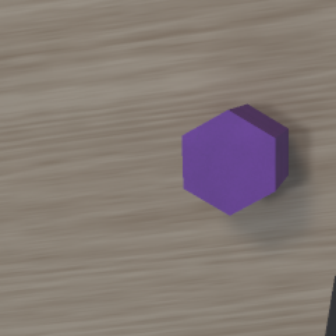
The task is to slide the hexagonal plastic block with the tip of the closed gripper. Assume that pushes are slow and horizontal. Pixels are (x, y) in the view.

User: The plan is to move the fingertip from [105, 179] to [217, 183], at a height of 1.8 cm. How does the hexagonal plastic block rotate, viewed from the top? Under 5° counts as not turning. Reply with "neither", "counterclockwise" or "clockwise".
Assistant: counterclockwise

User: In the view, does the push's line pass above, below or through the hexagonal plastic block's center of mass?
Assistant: Below it

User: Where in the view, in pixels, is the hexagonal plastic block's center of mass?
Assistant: [239, 156]

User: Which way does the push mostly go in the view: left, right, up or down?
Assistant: right
